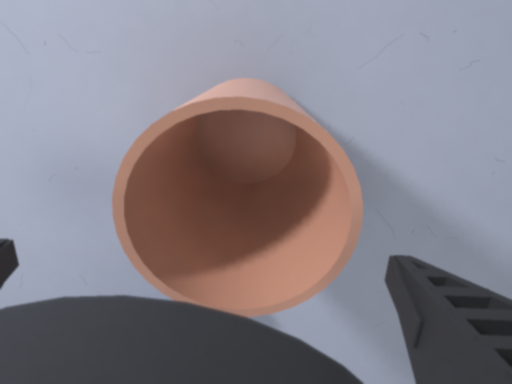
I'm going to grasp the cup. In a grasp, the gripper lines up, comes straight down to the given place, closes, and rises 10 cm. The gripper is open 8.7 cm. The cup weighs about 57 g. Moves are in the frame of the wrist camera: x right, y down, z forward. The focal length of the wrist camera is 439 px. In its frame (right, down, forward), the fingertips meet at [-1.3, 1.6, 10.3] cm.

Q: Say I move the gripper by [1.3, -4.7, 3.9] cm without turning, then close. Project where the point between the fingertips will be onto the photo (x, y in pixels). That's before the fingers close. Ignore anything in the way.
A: [256, 95]

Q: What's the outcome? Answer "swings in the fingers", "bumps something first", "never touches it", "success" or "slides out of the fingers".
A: slides out of the fingers

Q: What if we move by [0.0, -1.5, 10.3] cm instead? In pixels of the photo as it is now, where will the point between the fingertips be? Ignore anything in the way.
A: [228, 194]

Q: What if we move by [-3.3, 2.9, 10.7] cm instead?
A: [159, 286]

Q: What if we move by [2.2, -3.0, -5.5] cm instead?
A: [343, 68]
